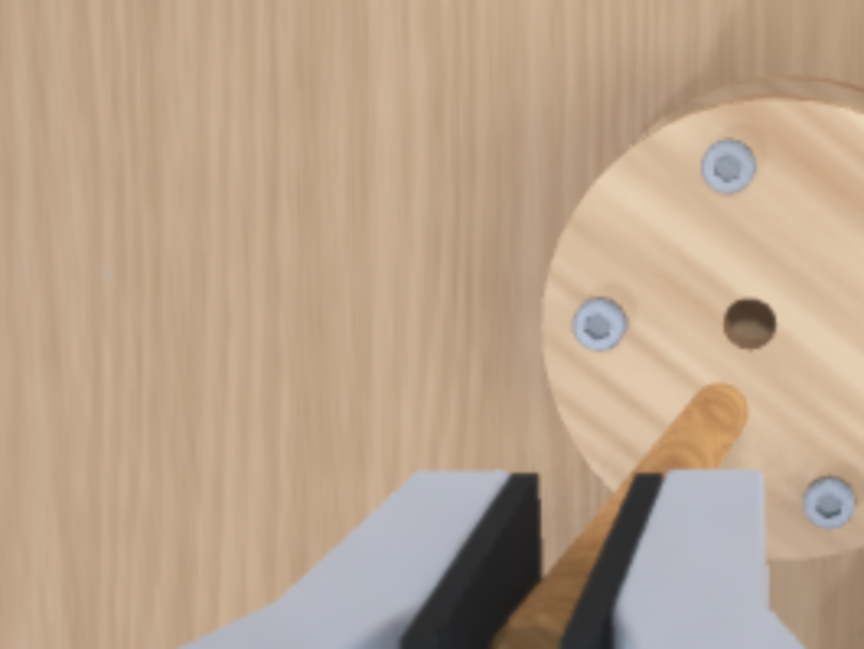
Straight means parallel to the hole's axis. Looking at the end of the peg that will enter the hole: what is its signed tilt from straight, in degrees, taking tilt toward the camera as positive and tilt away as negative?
-6°
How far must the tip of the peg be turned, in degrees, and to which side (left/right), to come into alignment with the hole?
5 degrees, left
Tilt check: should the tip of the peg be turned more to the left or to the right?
left
